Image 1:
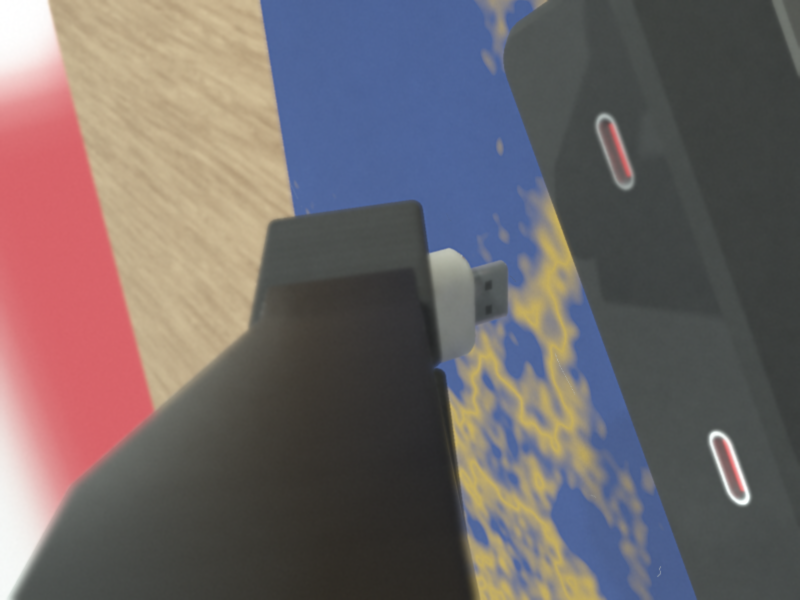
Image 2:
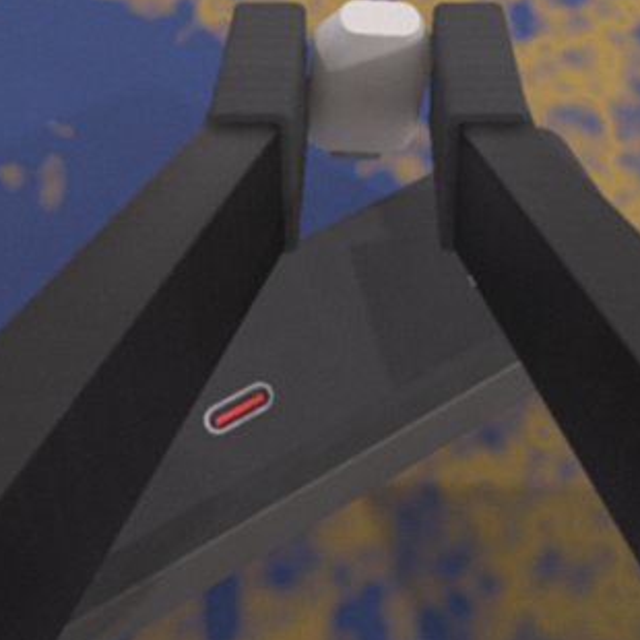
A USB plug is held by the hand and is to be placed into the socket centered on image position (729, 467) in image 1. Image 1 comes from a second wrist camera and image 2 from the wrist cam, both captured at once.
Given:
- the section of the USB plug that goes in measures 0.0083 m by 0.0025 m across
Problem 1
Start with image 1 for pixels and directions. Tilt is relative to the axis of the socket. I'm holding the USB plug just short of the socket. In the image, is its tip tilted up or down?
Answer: Down

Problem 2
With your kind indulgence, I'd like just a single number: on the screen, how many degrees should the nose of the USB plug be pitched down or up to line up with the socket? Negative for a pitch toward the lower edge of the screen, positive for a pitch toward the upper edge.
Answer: +5°

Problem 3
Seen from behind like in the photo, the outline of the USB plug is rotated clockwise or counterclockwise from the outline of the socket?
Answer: clockwise

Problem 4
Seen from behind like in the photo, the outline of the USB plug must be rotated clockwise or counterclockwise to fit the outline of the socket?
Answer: counterclockwise

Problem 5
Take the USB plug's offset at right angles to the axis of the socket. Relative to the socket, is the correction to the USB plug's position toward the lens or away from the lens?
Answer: Toward the lens

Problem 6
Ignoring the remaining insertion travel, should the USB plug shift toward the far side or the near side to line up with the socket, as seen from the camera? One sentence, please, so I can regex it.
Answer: It should shift toward the near side.

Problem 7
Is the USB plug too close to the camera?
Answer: No.

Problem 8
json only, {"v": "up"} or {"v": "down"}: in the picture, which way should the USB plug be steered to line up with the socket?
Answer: {"v": "down"}

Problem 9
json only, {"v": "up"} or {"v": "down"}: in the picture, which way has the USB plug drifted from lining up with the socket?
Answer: {"v": "up"}
